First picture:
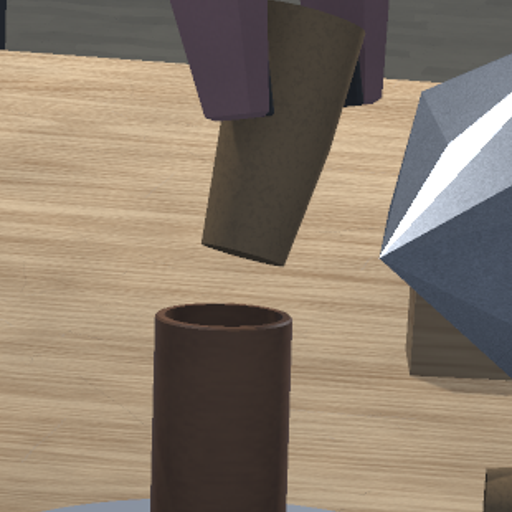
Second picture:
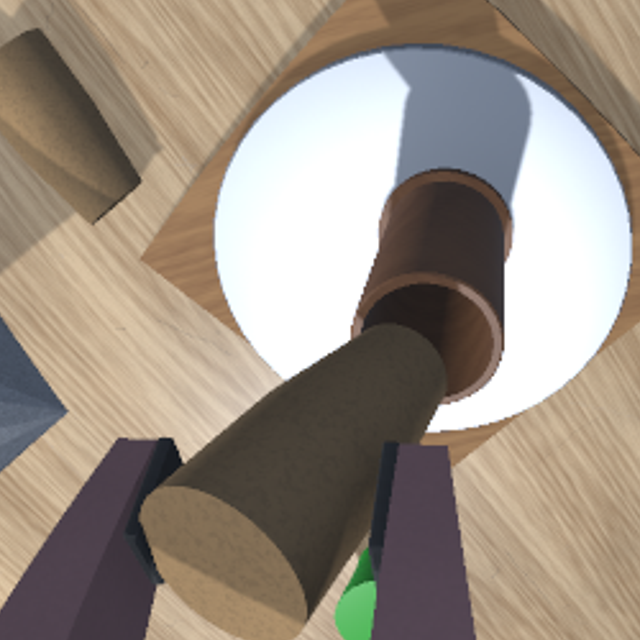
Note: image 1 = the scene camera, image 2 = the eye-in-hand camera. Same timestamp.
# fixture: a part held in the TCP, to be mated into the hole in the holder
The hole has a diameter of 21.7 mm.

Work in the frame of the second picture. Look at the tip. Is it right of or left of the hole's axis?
left
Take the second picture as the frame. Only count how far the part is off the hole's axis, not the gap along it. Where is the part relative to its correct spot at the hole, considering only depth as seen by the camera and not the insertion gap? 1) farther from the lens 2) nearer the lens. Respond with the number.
2
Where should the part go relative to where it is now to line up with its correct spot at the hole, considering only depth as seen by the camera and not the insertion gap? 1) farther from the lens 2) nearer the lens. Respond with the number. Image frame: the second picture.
1
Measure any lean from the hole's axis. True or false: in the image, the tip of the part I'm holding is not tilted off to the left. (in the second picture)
True
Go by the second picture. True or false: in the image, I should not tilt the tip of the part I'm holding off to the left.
False
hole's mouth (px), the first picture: [223, 315]
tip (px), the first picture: [242, 255]
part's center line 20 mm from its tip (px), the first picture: [271, 149]
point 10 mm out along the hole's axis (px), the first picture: [225, 261]
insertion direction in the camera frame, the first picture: [-0.03, 0.99, 0.14]
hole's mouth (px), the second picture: [426, 343]
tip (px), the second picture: [398, 371]
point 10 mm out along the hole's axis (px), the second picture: [421, 377]
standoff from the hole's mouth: 0.0109 m
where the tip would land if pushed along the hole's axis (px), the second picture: [406, 335]
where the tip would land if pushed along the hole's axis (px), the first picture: [240, 313]
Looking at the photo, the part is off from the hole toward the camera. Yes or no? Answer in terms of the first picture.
No
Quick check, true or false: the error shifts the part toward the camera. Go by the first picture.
False
